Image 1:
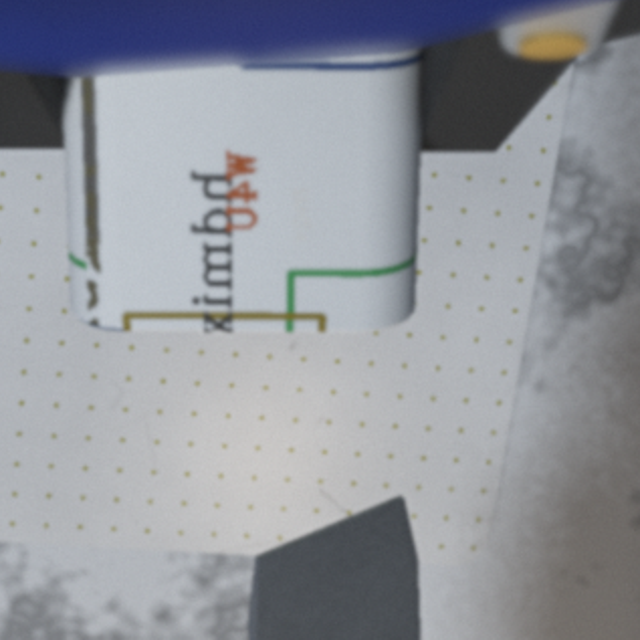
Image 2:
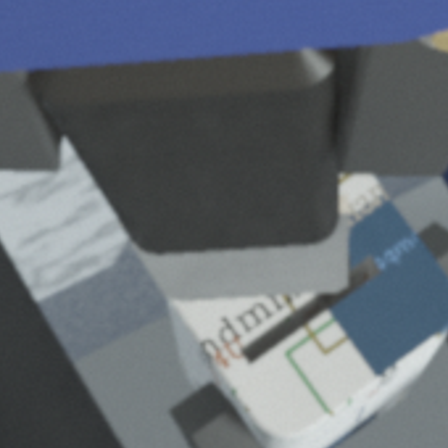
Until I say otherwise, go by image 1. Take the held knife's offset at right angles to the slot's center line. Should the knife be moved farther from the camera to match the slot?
No
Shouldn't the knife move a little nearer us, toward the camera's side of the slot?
Yes
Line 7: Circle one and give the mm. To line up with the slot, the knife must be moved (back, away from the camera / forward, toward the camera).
Forward, toward the camera, 2.0 mm
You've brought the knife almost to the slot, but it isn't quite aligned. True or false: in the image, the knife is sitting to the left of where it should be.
False
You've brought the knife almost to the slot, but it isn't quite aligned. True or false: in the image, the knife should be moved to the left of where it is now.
True
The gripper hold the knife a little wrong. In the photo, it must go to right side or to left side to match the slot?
Left side
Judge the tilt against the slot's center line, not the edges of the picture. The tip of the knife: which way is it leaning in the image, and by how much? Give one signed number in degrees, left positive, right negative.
4°
